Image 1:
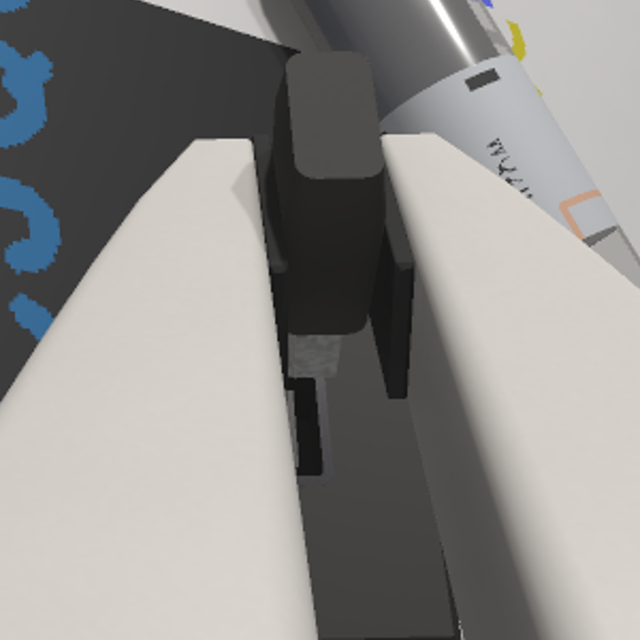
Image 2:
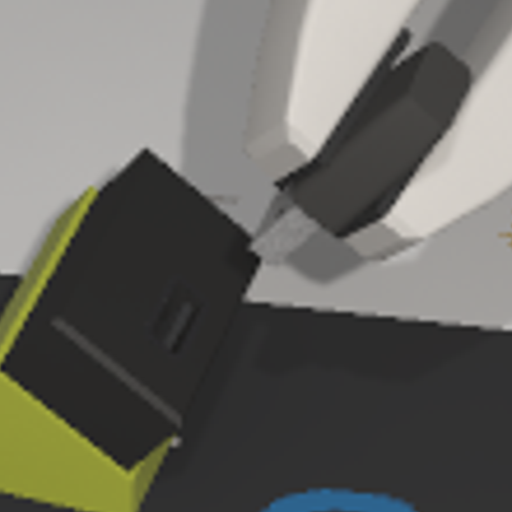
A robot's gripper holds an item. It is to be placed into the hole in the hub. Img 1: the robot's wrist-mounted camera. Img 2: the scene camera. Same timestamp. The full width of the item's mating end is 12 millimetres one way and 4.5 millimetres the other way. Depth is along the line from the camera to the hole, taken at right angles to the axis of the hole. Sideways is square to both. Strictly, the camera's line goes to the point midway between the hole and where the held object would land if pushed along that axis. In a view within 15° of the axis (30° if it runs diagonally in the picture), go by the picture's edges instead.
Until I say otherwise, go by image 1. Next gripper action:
It's lined up and straight, so slide it straight in.
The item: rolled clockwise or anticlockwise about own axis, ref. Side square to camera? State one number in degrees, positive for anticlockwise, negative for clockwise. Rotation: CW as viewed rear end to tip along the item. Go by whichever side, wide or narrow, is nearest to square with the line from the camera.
10.4
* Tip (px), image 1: (309, 326)
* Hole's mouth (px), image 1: (298, 425)
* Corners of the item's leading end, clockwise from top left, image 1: (283, 276), (325, 275), (336, 378), (291, 379)
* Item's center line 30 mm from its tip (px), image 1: (328, 157)
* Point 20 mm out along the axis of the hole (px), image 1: (307, 342)
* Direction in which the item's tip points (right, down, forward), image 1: [0.02, 0.64, 0.77]
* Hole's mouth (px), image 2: (177, 317)
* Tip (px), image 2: (273, 232)
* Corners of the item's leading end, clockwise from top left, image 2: (273, 196), (298, 217), (273, 269), (247, 248)
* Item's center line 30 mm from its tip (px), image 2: (410, 111)
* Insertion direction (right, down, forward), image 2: [-0.60, 0.41, 0.69]
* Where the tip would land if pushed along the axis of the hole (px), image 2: (176, 318)
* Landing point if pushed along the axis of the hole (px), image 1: (298, 423)
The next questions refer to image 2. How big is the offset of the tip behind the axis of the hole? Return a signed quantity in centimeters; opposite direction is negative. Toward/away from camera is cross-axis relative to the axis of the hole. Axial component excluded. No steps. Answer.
-0.02
